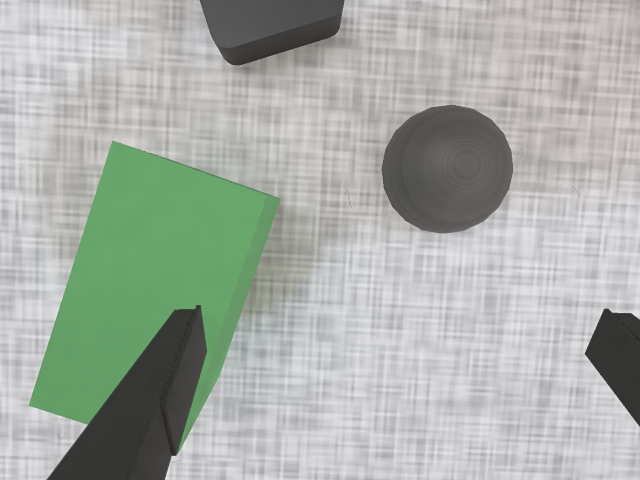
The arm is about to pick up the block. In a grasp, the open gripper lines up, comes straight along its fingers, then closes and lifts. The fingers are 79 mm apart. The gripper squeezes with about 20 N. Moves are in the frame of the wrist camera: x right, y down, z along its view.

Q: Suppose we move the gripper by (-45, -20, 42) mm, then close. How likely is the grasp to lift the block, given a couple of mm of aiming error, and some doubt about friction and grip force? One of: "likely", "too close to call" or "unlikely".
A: likely
